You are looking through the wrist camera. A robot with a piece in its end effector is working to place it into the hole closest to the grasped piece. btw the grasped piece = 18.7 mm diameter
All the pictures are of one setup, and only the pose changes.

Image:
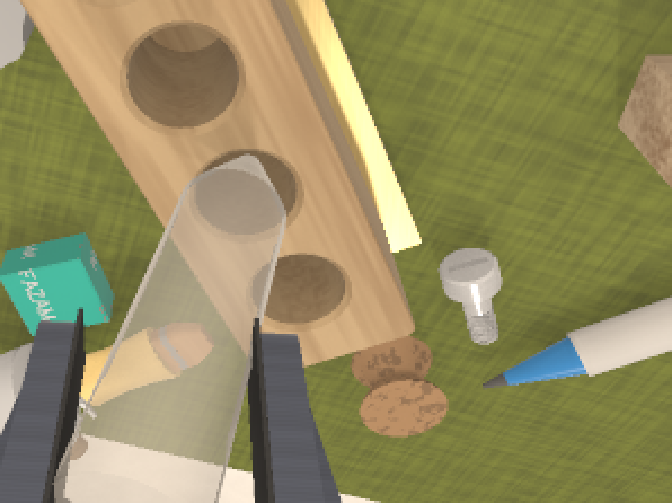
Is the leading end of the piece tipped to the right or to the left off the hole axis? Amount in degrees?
right, 13°
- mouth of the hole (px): [245, 197]
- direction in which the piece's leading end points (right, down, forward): [0.28, -0.58, 0.76]

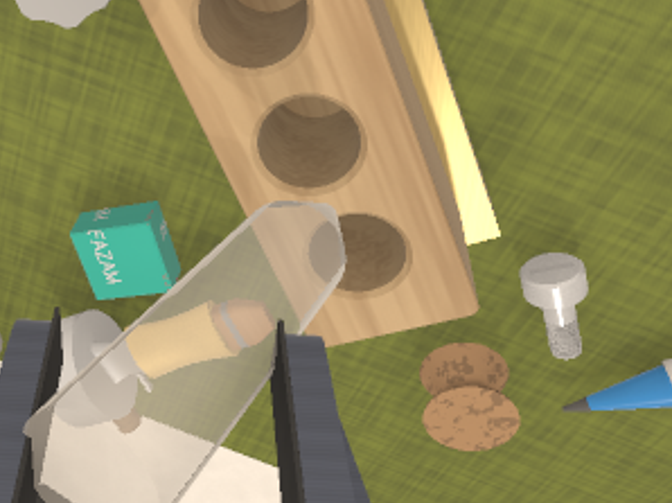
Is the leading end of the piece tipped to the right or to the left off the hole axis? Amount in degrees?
right, 18°
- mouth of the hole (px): [307, 146]
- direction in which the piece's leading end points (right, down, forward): [0.52, -0.40, 0.76]

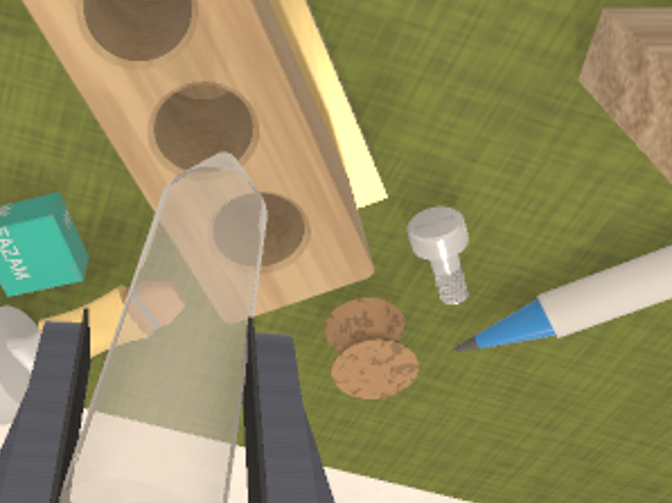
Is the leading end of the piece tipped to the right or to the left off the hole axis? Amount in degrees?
right, 8°
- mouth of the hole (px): [203, 133]
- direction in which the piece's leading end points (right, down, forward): [0.21, -0.59, 0.78]

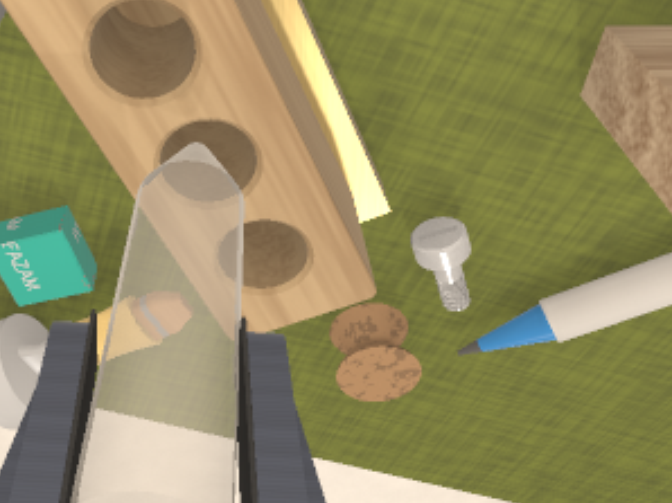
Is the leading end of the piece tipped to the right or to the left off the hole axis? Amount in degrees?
right, 3°
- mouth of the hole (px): [207, 165]
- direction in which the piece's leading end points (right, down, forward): [0.13, -0.63, 0.77]

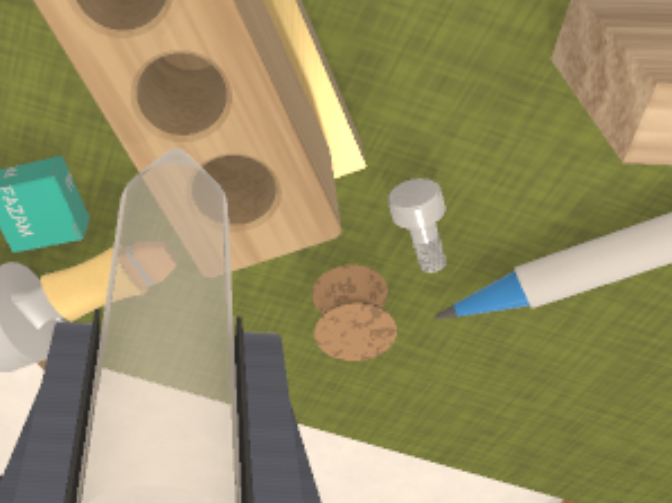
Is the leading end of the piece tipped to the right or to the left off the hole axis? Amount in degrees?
left, 3°
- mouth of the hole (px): [180, 98]
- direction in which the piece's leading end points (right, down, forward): [0.07, -0.61, 0.79]

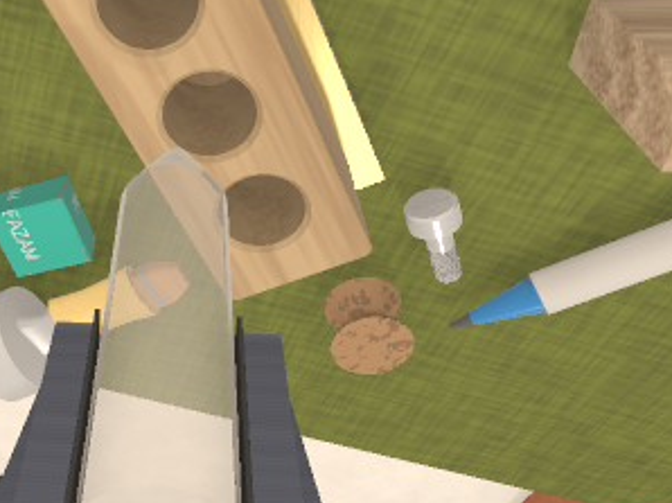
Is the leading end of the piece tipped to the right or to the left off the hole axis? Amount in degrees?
0°
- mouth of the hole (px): [209, 118]
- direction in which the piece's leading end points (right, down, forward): [0.07, -0.61, 0.79]

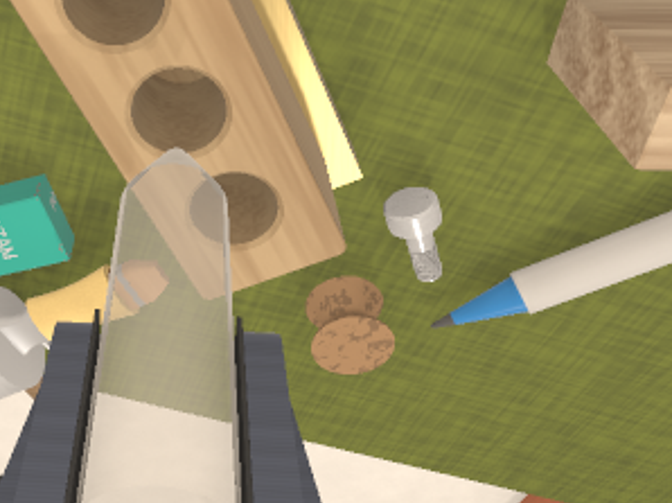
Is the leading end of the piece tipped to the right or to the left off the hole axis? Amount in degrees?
0°
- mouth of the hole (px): [178, 115]
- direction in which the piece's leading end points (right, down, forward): [0.07, -0.61, 0.79]

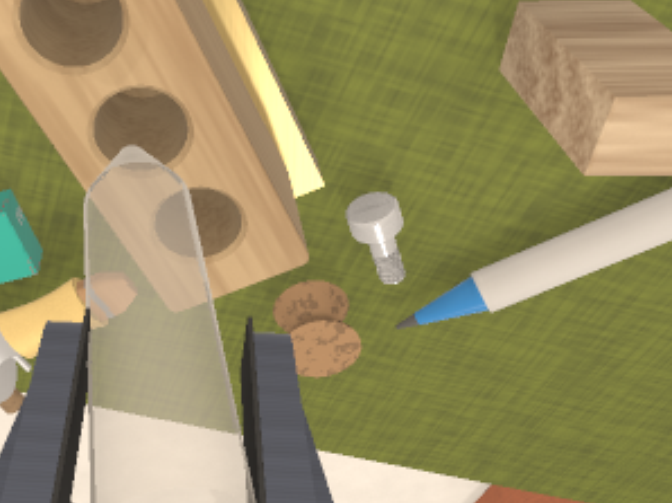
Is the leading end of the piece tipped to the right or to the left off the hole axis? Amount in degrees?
left, 5°
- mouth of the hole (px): [140, 133]
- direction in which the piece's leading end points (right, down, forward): [-0.07, -0.62, 0.78]
